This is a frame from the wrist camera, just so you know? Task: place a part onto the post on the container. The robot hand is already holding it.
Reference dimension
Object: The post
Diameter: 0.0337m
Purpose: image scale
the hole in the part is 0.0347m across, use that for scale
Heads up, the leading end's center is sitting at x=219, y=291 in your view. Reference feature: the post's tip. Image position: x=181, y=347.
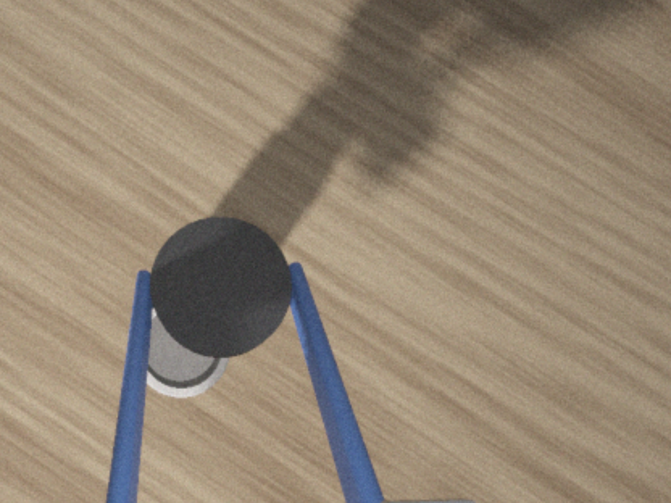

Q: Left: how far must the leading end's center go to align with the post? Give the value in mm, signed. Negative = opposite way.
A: 10

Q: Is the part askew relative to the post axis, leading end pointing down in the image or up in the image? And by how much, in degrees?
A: 10 deg down

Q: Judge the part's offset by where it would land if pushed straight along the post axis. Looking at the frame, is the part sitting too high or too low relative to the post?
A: Too high

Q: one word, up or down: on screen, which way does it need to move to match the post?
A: down

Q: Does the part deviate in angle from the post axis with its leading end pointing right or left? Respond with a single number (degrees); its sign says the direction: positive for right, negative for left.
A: 4
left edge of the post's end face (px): x=133, y=347
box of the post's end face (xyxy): [133, 299, 228, 395]

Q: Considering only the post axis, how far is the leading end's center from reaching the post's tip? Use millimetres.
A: Hard to tell when looking along the axis: about 16 to 35 mm. A side view would help.
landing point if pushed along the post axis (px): x=211, y=291
